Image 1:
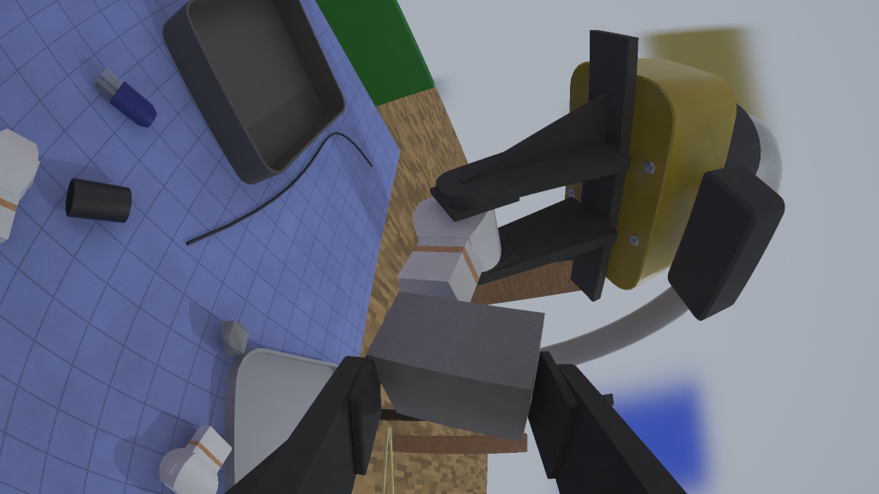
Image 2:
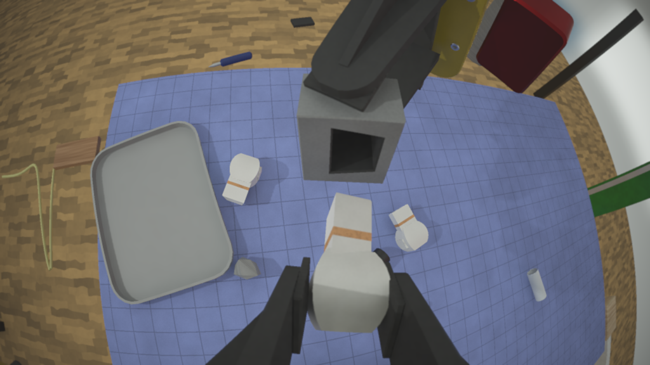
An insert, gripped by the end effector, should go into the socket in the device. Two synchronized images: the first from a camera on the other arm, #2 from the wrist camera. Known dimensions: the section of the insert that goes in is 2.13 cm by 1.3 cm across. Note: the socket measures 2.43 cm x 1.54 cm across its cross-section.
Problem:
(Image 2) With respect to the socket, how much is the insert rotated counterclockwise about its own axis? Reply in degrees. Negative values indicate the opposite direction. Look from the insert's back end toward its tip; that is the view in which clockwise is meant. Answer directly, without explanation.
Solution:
-7
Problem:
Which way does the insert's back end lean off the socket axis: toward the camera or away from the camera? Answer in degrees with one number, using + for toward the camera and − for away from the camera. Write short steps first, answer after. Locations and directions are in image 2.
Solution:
If it were straight, the insert would be seen about 65° from end-on
It's seen about 64° from end-on
Its back end leans 65 - 64 = 1° toward the camera, so its tip points away from the camera
Answer: 1
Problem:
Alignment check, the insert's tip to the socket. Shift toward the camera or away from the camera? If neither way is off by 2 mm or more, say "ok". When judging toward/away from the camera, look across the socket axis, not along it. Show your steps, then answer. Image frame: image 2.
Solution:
Image 2: tip at (348, 207), socket at (354, 154)
Image 1: tip at (427, 295), socket at (475, 334)
Let g be the gap along the axis, d the offset away from image 2's camera, and s the offset to the right in image 2
s ≈ -2.3 mm
In image 2 it looks 19.1 mm out along the axis: 0.81 g + 0.59 d + 0.01 s = 19.1
In image 1 it looks -16.7 mm across the axis (right is positive): -0.99 d - 0.14 s = -16.7
Solving: g = 11.1 mm, d = 17.2 mm
Answer: Toward
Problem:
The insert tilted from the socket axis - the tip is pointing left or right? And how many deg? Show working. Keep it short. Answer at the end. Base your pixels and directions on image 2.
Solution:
Tip at (348, 207)
30 mm back along its center line: (344, 289)
If it were straight, that would be at (347, 289)
The difference has a component of 2.9 px left
At about 3.06 px/mm, that's 2.9 / 3.06 = 0.9 mm
Its back end leans asin(0.9 / 30) = 2° that way, so its tip points right
Answer: 2° right
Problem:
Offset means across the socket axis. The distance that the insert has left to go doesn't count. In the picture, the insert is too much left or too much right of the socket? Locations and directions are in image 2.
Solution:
Too much left
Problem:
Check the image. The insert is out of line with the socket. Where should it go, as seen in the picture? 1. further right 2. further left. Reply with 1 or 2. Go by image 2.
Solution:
1
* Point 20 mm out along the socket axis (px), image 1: (491, 280)
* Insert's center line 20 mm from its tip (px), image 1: (448, 252)
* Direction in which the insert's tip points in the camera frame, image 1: [-0.33, 0.62, -0.72]
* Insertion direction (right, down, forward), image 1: [-0.31, 0.64, -0.70]
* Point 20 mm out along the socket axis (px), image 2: (355, 210)
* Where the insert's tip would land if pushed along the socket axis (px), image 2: (348, 181)
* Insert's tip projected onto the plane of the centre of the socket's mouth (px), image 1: (414, 324)
